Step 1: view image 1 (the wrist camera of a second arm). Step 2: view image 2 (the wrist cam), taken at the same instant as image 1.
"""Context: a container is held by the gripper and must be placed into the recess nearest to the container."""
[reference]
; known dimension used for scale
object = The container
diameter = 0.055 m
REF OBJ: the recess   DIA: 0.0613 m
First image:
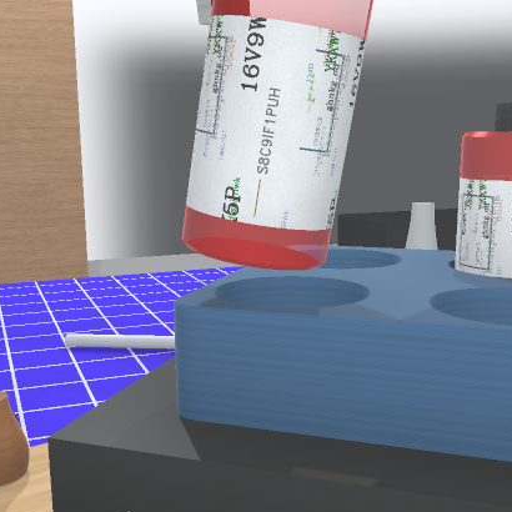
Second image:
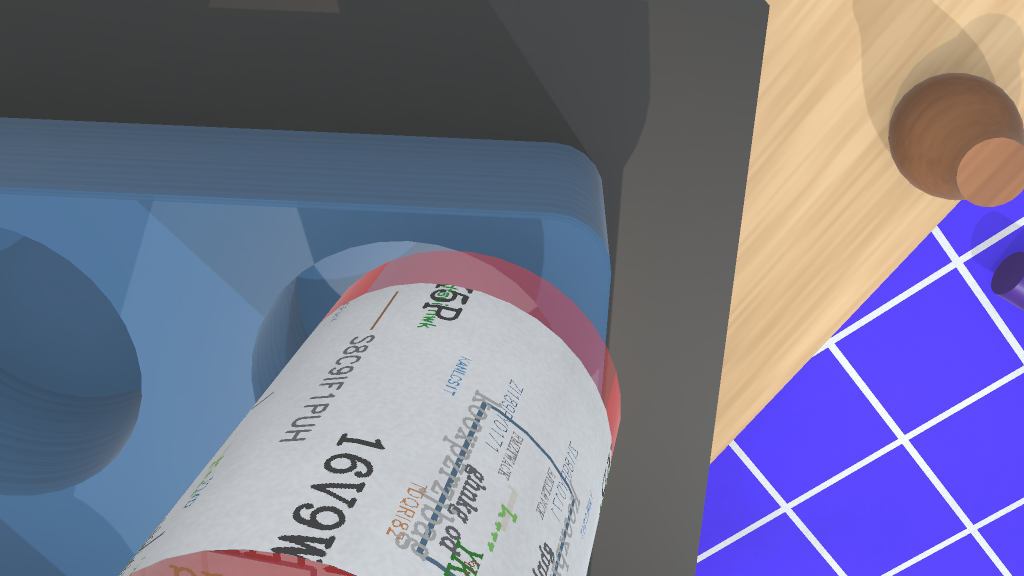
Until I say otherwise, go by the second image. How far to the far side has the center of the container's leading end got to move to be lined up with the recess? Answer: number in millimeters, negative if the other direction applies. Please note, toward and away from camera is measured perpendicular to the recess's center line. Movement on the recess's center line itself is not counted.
11.5
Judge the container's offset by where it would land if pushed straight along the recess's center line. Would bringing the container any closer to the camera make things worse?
Yes
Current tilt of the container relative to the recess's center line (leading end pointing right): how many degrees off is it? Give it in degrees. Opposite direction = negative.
9
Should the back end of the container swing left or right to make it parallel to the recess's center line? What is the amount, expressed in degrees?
right, 9 degrees
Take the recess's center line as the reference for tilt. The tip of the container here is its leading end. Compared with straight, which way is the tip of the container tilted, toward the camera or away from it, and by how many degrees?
Toward the camera, 2°
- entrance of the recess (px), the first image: (291,290)
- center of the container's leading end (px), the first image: (253,252)
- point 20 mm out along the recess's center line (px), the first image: (291,239)
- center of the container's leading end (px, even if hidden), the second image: (467,388)
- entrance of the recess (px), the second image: (408,387)
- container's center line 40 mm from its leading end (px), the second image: (400,528)
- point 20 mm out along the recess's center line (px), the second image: (394,444)
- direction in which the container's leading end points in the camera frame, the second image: [0.20, -0.42, 0.88]
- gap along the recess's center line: 15.8 mm
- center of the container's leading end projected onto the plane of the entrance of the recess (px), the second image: (473,346)
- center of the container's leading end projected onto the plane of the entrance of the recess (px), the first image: (253,293)
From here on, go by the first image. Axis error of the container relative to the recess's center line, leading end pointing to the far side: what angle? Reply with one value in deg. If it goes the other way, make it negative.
2
